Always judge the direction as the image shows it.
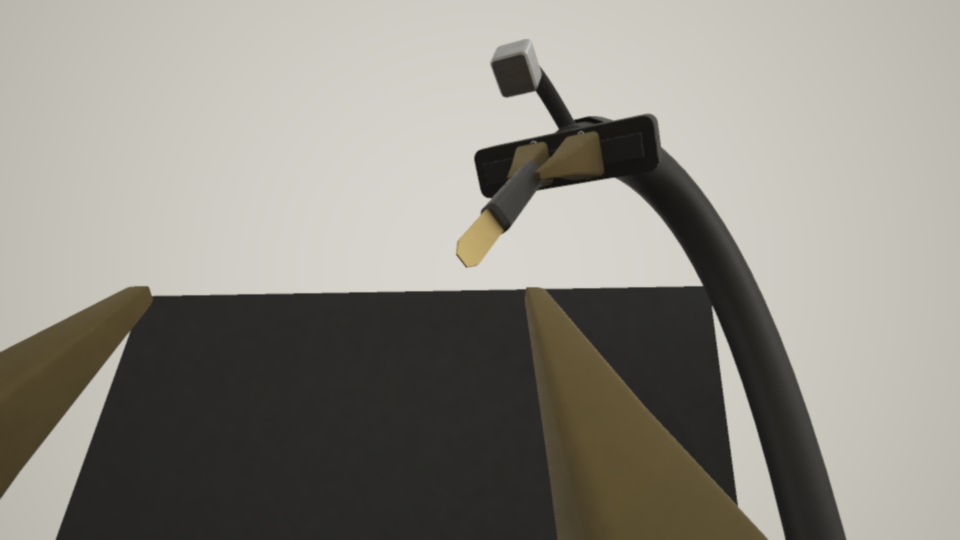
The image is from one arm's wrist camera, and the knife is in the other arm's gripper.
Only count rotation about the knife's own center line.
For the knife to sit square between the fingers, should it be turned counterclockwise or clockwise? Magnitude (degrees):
Clockwise, 24°
